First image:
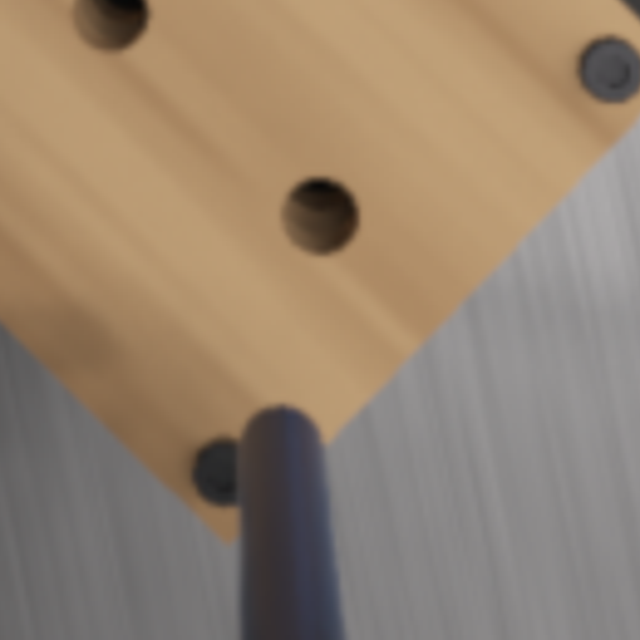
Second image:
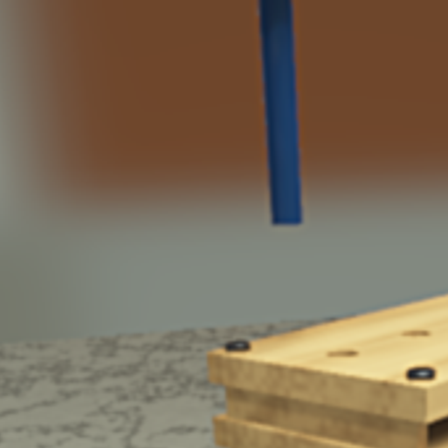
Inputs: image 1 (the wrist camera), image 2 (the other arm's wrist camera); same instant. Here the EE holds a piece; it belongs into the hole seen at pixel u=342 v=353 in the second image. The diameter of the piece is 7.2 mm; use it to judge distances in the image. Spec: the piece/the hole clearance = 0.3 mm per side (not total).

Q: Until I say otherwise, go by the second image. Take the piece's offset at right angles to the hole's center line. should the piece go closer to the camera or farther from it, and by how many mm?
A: closer to the camera, 4 mm
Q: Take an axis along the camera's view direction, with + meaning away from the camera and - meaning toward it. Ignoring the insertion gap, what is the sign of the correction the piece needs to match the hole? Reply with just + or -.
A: -
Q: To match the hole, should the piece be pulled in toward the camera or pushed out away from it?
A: Pulled in
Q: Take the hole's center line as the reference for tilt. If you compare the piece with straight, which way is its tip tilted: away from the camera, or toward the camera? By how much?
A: Away from the camera, 2 degrees
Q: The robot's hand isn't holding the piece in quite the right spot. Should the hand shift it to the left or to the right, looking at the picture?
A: It should shift it to the right.
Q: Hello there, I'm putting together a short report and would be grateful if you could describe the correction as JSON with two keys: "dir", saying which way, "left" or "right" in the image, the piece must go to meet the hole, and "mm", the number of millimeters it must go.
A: {"dir": "right", "mm": 12}
